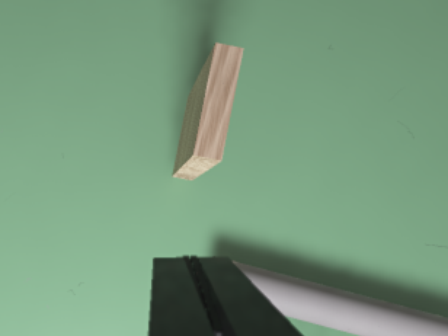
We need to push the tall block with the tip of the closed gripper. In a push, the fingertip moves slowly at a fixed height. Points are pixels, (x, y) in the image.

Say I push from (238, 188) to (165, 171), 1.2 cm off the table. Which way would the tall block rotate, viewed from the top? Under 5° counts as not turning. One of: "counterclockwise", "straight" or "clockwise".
clockwise
